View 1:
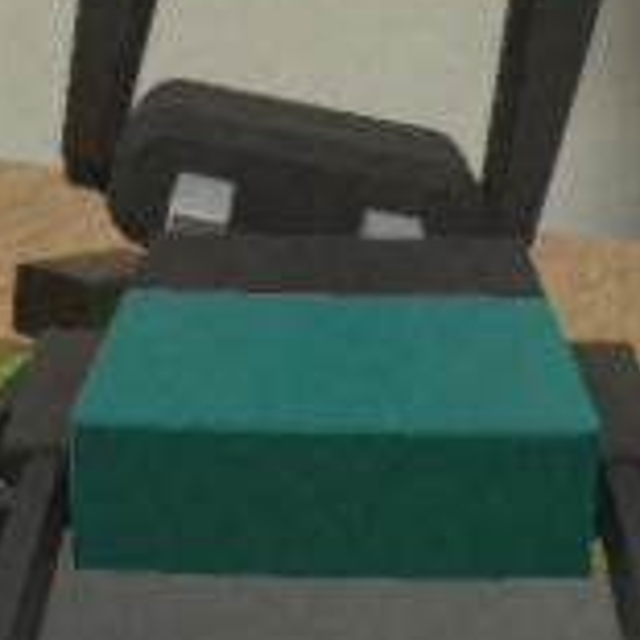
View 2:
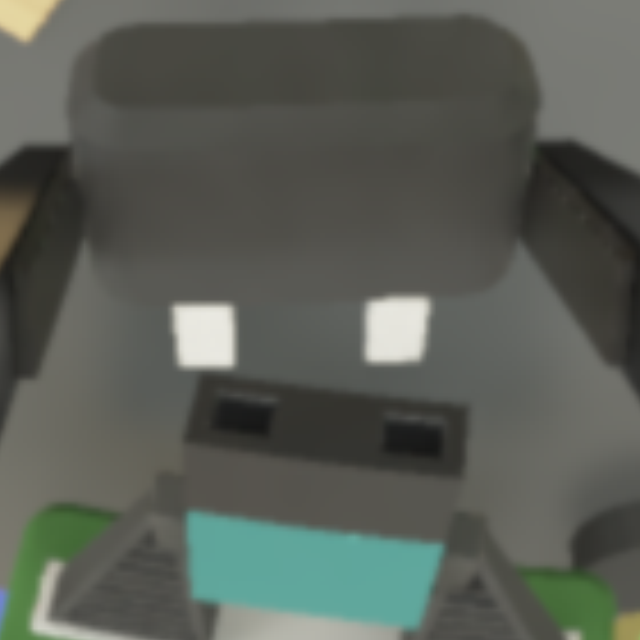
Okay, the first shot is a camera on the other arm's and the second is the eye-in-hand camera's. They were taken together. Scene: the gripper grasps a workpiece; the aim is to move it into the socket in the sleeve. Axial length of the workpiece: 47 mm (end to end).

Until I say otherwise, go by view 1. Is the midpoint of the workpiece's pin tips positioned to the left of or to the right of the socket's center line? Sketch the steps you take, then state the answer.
Leading end at [297, 251], socket at [336, 292]
Gap along the axis ≈ 15.8 mm
Pushed straight in, it lands at [292, 293]
Its miss has a component of 44.4 px left
Scale that way ≈ 10.32 px/mm
Offset = 44.4 / 10.32 = 4.3 mm
Answer: Left

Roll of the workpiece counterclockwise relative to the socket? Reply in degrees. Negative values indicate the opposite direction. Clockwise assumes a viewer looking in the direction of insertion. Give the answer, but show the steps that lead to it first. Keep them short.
Across its leading end, its midline runs from [166, 224] to [427, 276]
Matched to the socket, that would run from [163, 248] to [430, 252]
So it's rolled about 11° counterclockwise
Answer: 11

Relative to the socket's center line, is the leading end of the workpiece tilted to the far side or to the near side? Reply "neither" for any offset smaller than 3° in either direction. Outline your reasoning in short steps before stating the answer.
Leading end at [297, 251]
30 mm back along its center line: [296, 191]
If it were straight, that would be at [303, 189]
The difference has a component of 3.0 px to the far side
At about 7.86 px/mm, that's 3.0 / 7.86 = 0.4 mm
Its back end leans asin(0.4 / 30) = 1° that way, so its leading end points to the near side
Answer: neither
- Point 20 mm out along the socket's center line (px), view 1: [337, 241]
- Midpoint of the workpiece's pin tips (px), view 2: [300, 353]
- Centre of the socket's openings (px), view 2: [328, 425]
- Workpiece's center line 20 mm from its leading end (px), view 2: [301, 248]
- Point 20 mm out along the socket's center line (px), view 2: [338, 339]
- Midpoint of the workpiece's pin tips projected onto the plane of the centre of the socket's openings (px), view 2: [295, 420]

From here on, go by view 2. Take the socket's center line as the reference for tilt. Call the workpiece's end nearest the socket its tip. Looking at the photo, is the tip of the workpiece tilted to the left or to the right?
To the right.

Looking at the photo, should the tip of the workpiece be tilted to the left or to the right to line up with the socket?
To the left.
